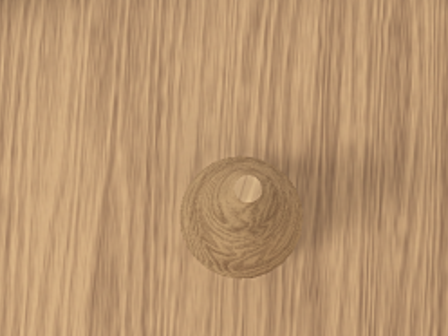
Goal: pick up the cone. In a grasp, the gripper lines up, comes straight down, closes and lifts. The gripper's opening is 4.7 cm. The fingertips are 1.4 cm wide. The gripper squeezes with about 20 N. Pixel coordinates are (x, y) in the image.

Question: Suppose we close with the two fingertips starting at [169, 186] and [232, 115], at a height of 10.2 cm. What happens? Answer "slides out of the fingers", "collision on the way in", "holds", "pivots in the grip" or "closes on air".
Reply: closes on air
